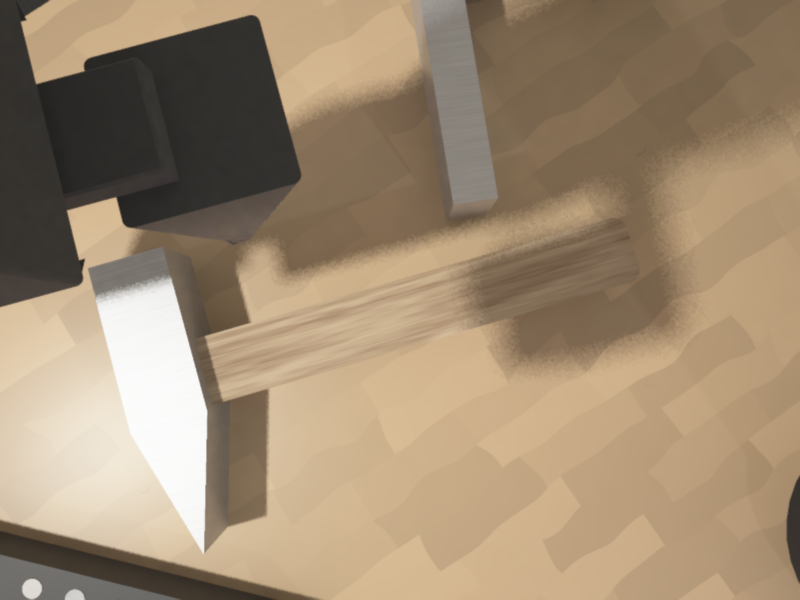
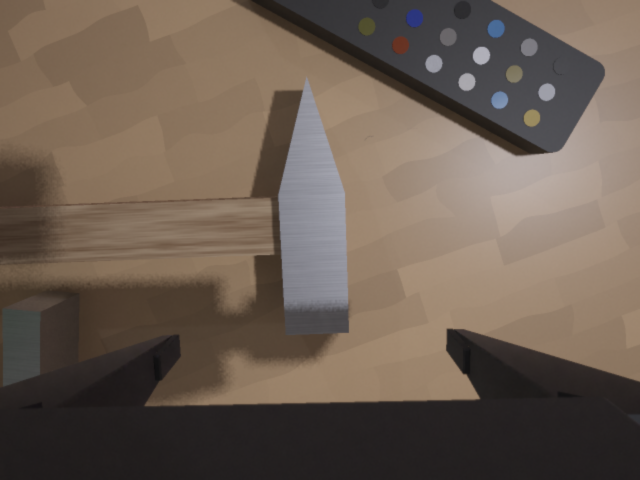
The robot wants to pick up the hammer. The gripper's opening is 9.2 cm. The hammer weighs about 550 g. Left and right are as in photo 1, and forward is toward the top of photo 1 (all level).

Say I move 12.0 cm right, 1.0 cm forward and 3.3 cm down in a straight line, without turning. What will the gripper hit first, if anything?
Nothing
